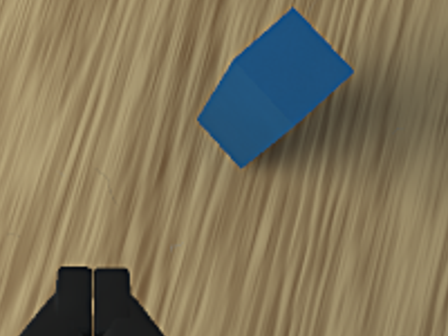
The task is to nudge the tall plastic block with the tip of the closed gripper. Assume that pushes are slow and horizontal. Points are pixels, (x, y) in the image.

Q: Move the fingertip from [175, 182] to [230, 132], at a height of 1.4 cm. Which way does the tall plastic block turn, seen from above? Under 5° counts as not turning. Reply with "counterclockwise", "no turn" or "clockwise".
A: no turn
